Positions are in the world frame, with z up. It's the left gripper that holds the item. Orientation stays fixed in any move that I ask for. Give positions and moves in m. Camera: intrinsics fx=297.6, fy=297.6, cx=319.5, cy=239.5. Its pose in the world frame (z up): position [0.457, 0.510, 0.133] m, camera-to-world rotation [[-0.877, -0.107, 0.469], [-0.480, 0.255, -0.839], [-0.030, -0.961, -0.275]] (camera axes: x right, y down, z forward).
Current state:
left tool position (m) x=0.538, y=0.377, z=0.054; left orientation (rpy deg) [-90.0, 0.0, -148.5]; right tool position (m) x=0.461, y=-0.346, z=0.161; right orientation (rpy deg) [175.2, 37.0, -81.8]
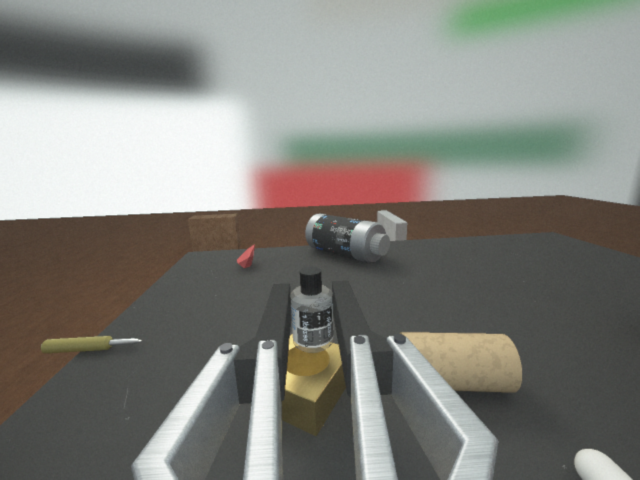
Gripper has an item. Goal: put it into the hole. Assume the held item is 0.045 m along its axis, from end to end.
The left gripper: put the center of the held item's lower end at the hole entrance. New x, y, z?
x=0.540, y=0.384, z=0.046
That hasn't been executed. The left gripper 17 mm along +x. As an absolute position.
x=0.555, y=0.377, z=0.054
